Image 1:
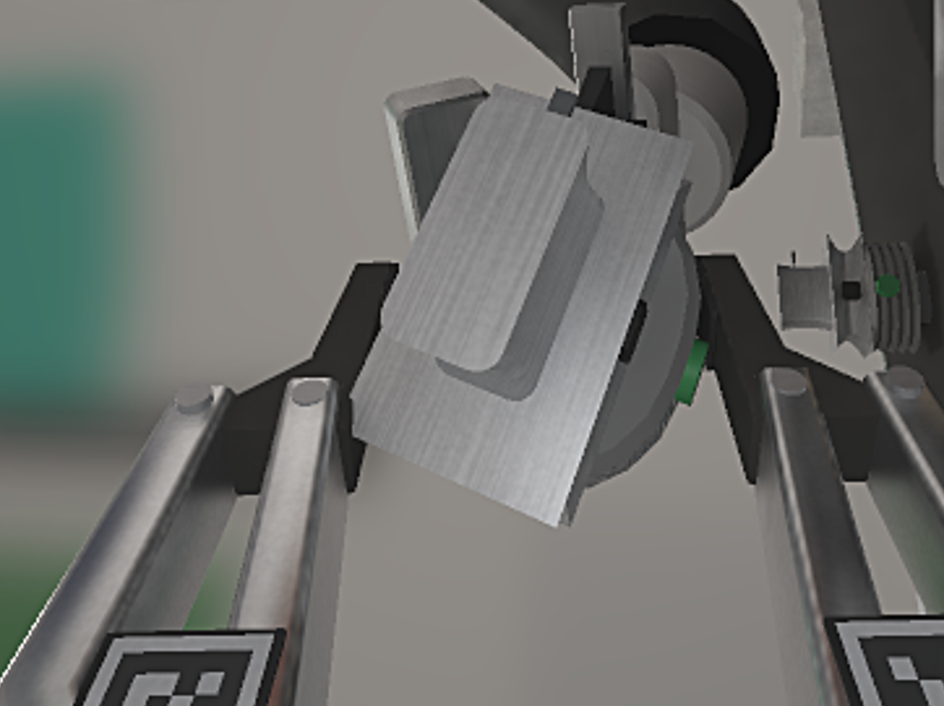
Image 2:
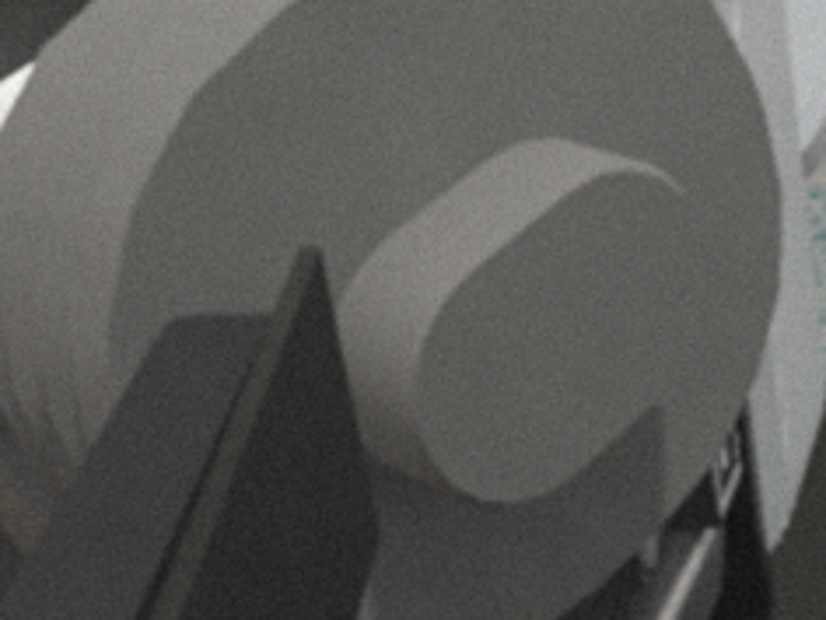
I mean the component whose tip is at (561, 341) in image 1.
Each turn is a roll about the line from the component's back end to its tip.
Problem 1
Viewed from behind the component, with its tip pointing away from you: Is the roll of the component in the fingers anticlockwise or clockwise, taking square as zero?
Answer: Clockwise
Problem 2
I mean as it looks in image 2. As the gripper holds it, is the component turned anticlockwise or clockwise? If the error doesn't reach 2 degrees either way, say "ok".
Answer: Anticlockwise
